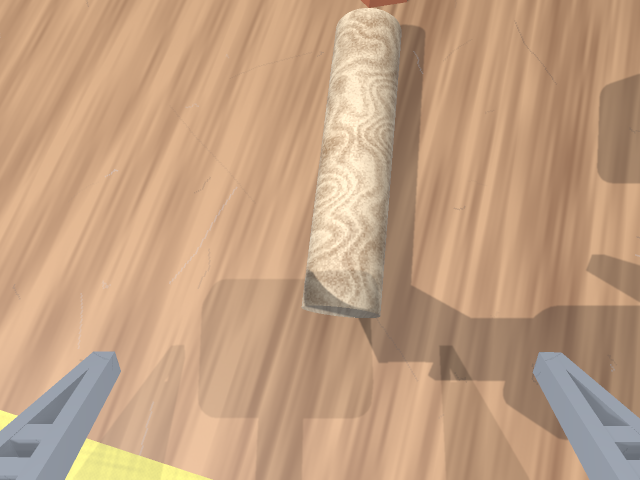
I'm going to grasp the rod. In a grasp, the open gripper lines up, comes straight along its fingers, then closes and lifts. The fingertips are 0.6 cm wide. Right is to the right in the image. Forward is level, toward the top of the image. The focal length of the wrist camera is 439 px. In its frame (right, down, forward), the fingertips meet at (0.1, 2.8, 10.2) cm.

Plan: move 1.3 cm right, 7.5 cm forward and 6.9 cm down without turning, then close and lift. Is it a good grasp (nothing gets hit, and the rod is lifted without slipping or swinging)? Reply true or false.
true
